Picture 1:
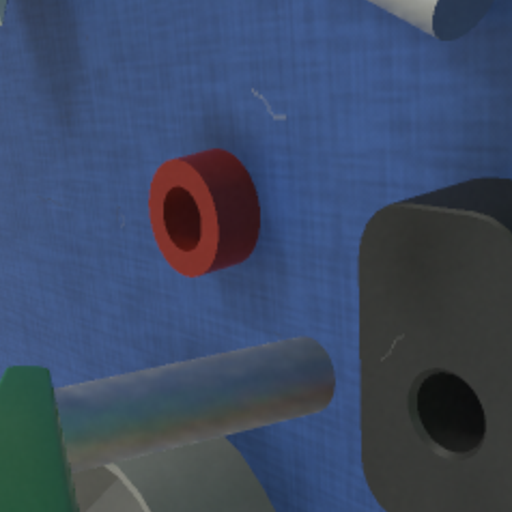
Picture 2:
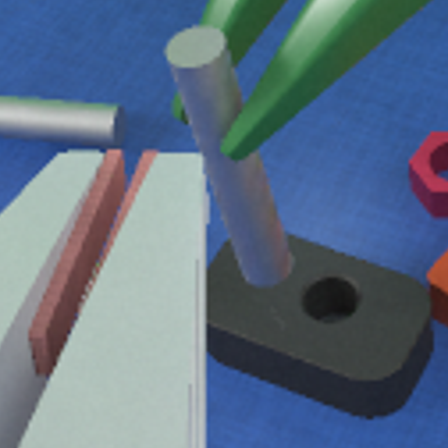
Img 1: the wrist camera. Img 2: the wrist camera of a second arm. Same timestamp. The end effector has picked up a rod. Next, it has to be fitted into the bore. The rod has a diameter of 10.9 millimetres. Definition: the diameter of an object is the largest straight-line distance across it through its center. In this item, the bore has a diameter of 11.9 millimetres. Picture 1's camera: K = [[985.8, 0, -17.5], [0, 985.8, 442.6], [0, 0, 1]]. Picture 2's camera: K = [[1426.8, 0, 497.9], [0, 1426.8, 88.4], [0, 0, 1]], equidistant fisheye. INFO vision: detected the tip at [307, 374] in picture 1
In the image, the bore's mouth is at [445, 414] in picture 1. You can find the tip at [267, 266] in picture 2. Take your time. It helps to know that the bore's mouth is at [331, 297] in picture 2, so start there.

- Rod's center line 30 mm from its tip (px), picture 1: [121, 417]
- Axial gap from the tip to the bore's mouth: 16.8 mm
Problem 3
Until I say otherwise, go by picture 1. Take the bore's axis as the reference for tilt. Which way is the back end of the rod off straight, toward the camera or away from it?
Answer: Toward the camera, by 3.0°.
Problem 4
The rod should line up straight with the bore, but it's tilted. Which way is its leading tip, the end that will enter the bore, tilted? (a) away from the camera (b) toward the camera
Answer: a
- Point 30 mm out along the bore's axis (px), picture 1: [274, 483]
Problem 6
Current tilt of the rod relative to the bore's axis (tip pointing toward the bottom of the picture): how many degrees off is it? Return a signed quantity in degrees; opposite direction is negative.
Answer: 5.5
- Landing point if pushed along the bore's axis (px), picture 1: [399, 341]
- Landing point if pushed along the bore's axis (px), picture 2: [276, 312]
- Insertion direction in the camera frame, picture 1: [0.90, -0.31, 0.31]
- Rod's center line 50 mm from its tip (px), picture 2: [210, 92]
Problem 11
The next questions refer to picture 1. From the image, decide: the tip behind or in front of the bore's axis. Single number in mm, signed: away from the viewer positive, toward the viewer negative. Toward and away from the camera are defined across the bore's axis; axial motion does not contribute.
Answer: 2.5
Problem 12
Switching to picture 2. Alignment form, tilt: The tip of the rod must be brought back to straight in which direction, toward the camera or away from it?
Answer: The tip must be brought back 3.3° away from the camera.
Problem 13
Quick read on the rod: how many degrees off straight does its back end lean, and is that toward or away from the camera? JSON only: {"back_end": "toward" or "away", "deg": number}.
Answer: {"back_end": "away", "deg": 3.3}
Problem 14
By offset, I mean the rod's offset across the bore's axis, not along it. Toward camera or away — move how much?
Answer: 1.7 mm away from the camera.
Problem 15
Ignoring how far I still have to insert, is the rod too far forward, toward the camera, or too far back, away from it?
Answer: It's too far forward.
